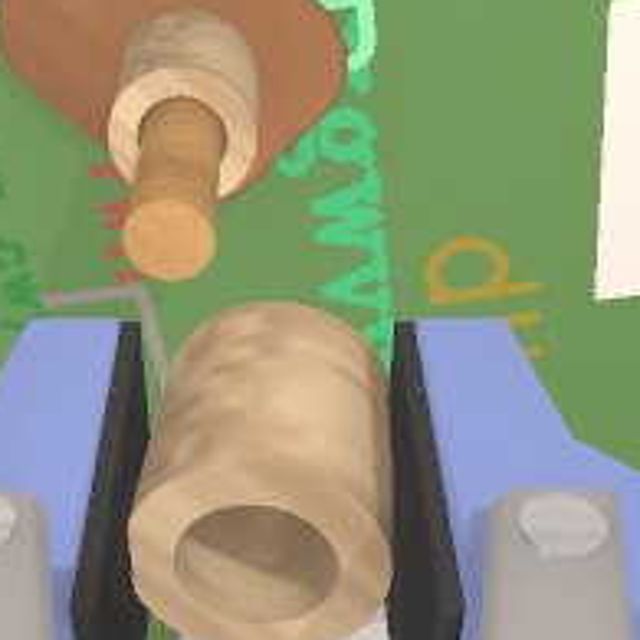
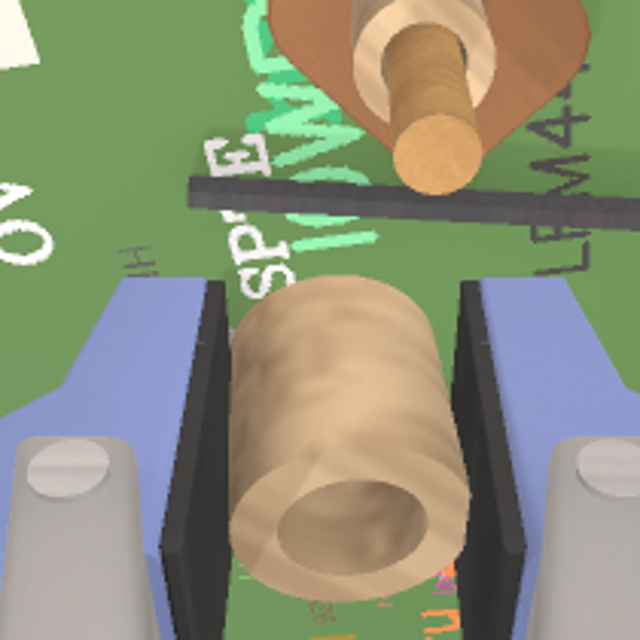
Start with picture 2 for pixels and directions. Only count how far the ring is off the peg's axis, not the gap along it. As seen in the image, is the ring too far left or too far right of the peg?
Too far left

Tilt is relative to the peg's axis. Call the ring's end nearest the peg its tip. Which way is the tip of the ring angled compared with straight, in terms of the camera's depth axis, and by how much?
Toward the camera, 3°

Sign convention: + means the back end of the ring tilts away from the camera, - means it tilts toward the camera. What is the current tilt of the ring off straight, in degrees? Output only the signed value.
+3

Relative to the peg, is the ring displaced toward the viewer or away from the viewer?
Away from the viewer

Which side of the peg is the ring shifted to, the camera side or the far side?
The far side, 2.5 mm.

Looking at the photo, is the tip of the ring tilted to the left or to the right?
To the left.

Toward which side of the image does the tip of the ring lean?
Left
